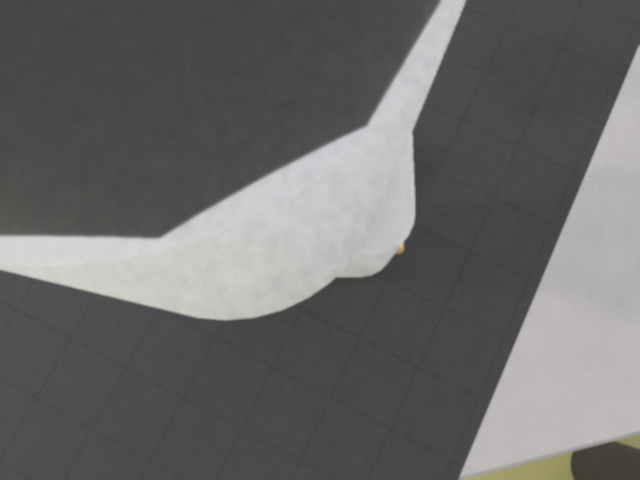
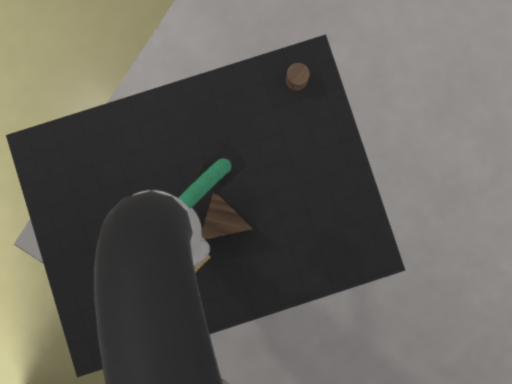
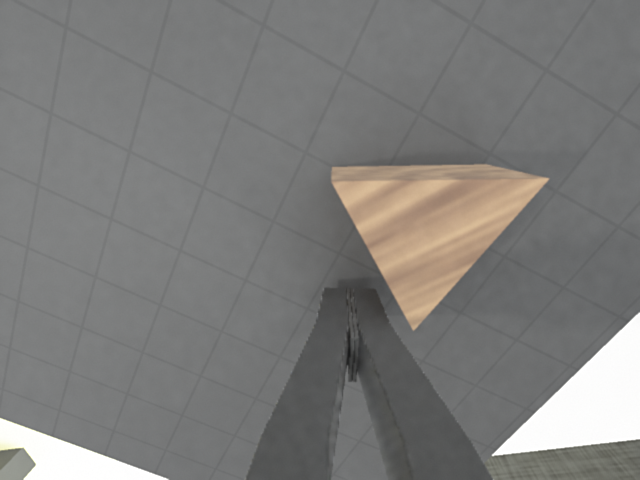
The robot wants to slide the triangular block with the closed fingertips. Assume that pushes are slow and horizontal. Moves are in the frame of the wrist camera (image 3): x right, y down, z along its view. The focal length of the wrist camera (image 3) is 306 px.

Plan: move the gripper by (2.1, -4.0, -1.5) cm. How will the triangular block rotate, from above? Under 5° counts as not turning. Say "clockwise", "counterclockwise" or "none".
counterclockwise
